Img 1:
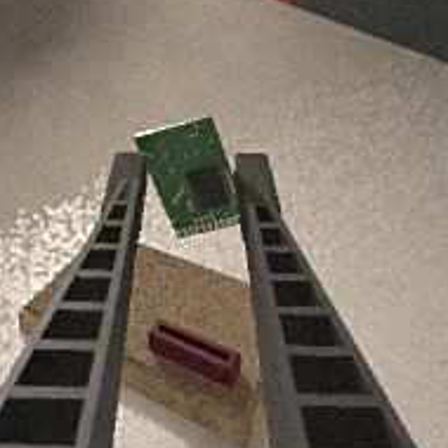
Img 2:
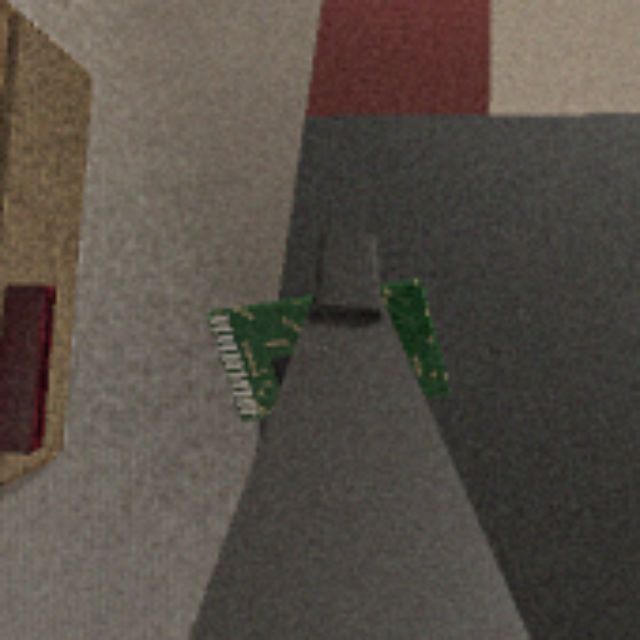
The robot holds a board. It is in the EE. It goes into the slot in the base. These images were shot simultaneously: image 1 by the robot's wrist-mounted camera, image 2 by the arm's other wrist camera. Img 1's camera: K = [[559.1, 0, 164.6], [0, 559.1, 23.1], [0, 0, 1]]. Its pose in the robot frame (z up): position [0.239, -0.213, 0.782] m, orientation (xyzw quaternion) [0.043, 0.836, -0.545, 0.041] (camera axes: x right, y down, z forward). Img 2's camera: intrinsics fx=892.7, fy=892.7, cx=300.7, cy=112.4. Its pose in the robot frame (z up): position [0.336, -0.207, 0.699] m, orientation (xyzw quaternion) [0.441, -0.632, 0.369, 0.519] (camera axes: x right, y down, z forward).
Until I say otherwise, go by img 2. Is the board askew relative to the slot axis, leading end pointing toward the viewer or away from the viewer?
away

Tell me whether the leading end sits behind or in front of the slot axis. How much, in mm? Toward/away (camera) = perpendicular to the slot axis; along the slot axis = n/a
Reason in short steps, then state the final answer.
Img 2: leading end at (225, 367), slot at (44, 367)
Img 1: leading end at (213, 229), slot at (192, 342)
Let g be the gap along the axis, d the offset away from img 2's camera, and s the offset downward in img 2
s ≈ -1.1 mm
In img 2 it looks 33.2 mm out along the axis: 0.95 g + 0.32 d = 33.2
In img 1 it looks 7.9 mm across the axis (right is positive): 0.57 d + 0.82 s = 7.9
Solving: g = 29.7 mm, d = 15.4 mm
So: behind, 15.4 mm

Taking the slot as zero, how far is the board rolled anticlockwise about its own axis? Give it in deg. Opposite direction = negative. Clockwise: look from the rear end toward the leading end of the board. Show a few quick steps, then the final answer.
Across its leading end, its midline runs from (207, 314) to (242, 418)
Matched to the slot, that would run from (218, 306) to (232, 430)
So it's rolled about 28° anticlockwise
So: 28

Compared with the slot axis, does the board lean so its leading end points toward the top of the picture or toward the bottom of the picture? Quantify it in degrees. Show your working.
Leading end at (225, 367)
30 mm back along its center line: (377, 346)
If it were straight, that would be at (383, 373)
The difference has a component of 26.1 px toward the top of the picture
At about 5.6 px/mm, that's 26.1 / 5.6 = 4.7 mm
Its rear end leans asin(4.7 / 30) = 9° that way, so its leading end points toward the bottom of the picture
So: down, 9°
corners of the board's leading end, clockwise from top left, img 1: (178, 235), (249, 218), (249, 222), (178, 239)
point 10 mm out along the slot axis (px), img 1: (191, 315)
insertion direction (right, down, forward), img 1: [0.05, 0.95, 0.30]
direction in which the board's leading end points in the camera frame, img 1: [0.32, 0.86, 0.40]
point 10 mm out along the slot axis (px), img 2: (100, 369)
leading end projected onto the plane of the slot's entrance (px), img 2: (72, 361)
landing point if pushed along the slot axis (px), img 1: (215, 306)
